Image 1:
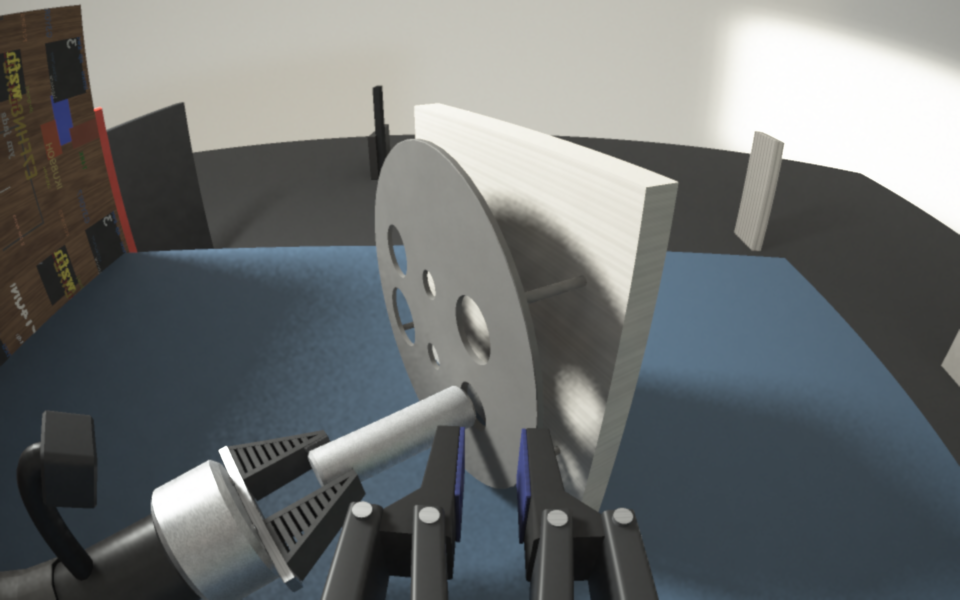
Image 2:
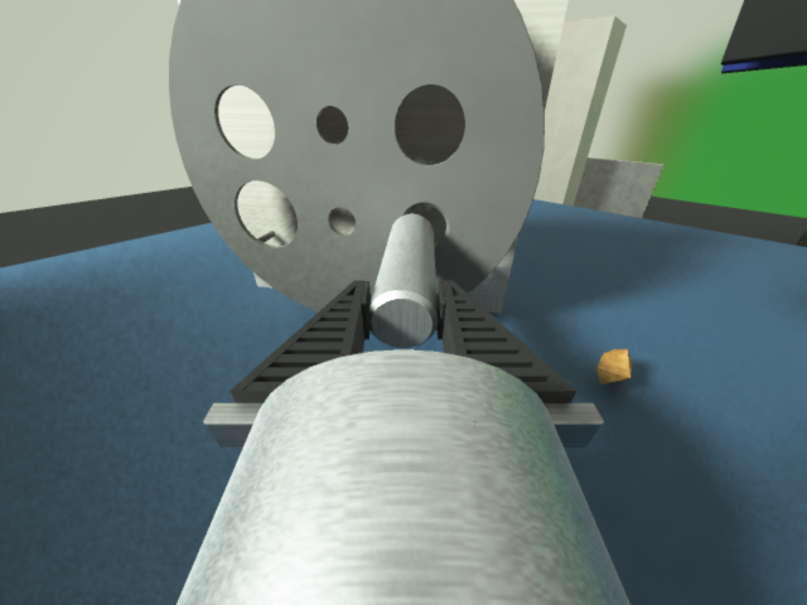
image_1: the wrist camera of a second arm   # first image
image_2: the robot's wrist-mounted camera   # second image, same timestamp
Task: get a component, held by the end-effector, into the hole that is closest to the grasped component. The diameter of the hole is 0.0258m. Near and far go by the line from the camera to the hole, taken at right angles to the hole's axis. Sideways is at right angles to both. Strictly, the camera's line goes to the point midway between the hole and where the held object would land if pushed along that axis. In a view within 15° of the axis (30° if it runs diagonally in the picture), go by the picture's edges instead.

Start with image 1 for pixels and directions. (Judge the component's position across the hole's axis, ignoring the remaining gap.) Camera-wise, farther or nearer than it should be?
Farther

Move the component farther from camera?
No

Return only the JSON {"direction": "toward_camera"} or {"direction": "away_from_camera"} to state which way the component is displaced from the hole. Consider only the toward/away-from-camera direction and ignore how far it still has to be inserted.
{"direction": "away_from_camera"}

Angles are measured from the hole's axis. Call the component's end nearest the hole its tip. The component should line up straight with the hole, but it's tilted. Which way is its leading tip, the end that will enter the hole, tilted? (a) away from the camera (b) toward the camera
a

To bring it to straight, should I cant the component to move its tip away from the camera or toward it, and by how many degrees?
Tip toward the camera, 5°

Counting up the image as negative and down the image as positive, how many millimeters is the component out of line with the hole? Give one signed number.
-3 mm

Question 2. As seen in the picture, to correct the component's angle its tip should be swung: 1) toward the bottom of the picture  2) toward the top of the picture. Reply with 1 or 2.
1
